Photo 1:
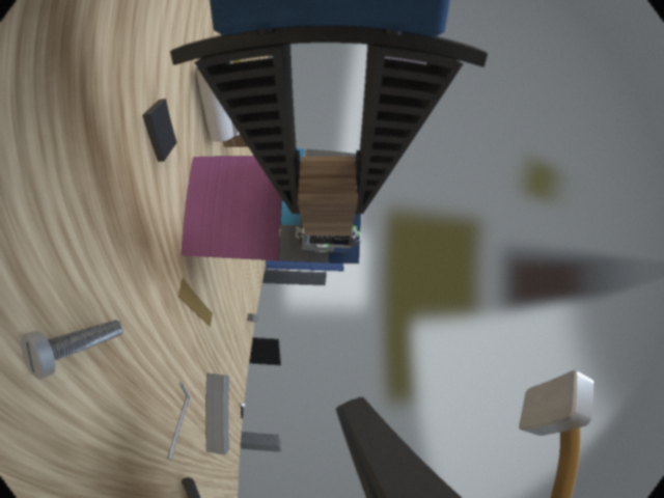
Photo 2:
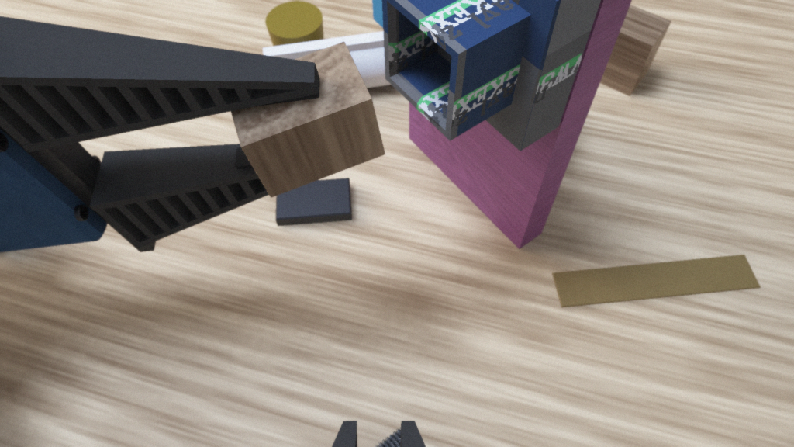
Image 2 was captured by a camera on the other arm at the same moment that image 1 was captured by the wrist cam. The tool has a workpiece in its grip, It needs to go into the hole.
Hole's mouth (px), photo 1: [330, 224]
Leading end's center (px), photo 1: [327, 215]
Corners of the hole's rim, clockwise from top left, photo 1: [311, 203], [351, 205], [349, 245], [309, 243]
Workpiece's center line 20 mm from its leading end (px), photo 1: [327, 195]
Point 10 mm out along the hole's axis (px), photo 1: [332, 221]
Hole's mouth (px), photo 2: [417, 68]
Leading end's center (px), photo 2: [365, 99]
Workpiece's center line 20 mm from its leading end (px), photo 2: [296, 124]
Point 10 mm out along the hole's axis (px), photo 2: [387, 83]
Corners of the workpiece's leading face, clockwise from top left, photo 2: [344, 41], [371, 98], [385, 154], [360, 99]
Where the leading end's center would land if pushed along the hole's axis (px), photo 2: [412, 73]
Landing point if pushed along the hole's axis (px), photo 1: [324, 220]
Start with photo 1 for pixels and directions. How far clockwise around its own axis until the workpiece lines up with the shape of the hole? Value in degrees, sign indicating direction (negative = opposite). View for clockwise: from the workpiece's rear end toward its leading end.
1
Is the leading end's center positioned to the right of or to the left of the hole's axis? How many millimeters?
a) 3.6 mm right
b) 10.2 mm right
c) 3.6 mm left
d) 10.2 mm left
c
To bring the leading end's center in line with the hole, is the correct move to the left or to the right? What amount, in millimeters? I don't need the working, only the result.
Right, 3.6 mm
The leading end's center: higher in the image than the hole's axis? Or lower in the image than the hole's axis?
Higher
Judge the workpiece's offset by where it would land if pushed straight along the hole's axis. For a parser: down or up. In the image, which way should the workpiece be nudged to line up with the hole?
down
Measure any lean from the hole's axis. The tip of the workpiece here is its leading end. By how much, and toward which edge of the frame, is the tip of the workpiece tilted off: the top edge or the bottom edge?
16° toward the bottom edge
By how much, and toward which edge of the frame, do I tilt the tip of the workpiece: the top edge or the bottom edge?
16° toward the top edge
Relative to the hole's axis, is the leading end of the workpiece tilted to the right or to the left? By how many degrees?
Right, 6 degrees
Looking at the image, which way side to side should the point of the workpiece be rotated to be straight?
Left
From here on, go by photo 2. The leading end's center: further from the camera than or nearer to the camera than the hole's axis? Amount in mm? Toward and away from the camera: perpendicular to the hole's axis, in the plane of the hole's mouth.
Further, 4.2 mm
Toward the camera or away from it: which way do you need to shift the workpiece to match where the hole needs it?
Toward
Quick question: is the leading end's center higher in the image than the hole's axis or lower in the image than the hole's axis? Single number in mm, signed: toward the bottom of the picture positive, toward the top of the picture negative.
0.8
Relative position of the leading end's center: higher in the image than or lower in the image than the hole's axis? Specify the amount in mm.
Lower, 0.8 mm
